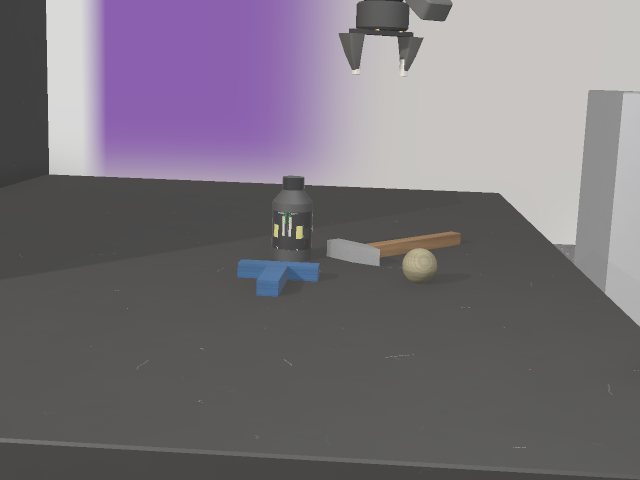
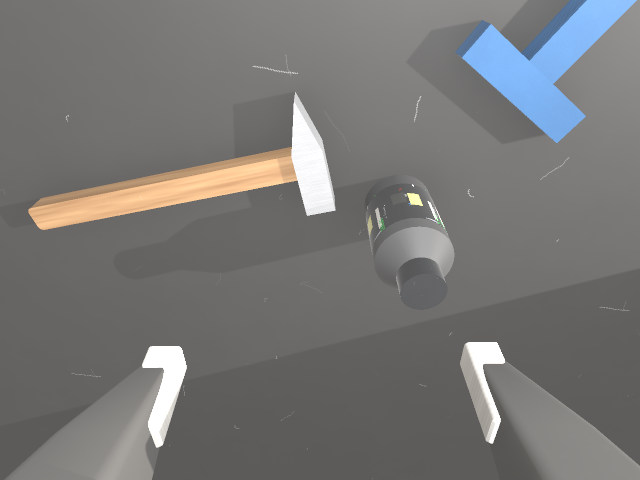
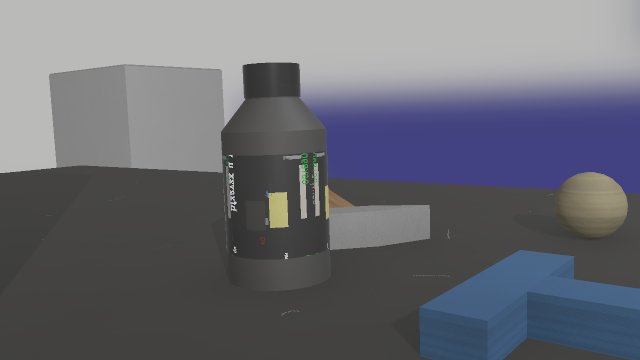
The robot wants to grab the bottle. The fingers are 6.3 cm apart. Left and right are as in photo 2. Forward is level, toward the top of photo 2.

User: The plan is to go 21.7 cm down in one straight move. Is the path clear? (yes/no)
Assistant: yes
